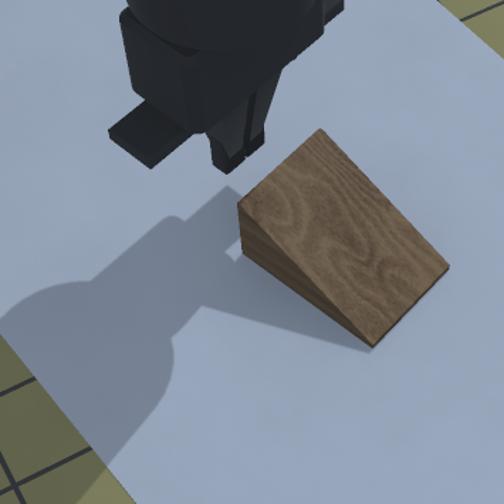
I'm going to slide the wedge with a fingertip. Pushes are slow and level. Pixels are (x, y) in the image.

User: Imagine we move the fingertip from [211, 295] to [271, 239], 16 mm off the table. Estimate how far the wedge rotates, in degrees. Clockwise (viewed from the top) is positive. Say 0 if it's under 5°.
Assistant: 11
